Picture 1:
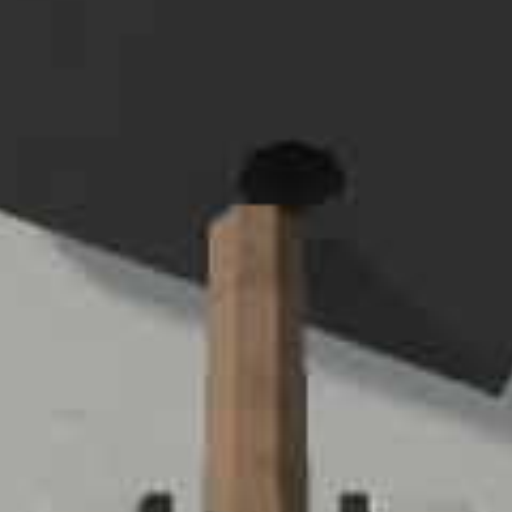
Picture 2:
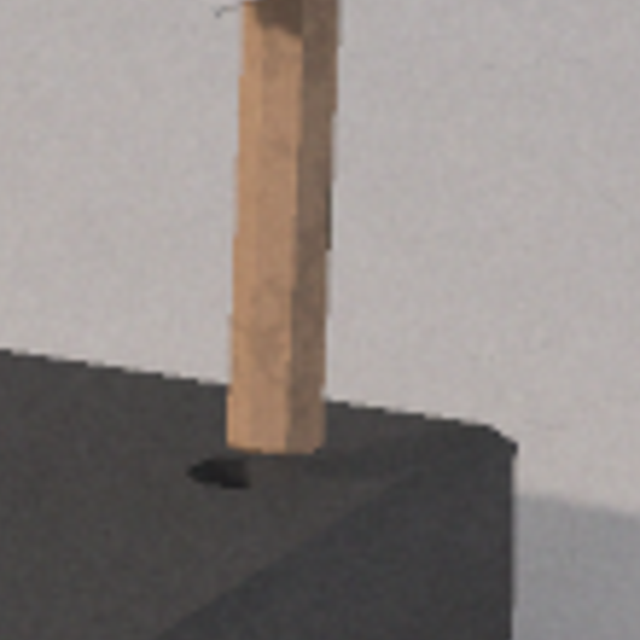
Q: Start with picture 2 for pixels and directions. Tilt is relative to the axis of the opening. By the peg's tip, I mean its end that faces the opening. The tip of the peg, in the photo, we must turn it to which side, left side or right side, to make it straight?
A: right
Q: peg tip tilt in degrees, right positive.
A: -3
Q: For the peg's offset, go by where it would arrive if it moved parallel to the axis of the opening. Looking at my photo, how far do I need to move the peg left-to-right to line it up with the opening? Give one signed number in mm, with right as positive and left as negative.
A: -3 mm
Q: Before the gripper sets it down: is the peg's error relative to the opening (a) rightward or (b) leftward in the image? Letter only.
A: a
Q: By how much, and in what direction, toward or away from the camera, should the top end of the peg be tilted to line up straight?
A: 9° toward the camera
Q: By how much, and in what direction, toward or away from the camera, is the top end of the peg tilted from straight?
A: 9° away from the camera
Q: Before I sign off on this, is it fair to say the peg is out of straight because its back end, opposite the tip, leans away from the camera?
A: Yes
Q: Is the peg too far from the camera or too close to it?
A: Too close to the camera, by 3 mm.
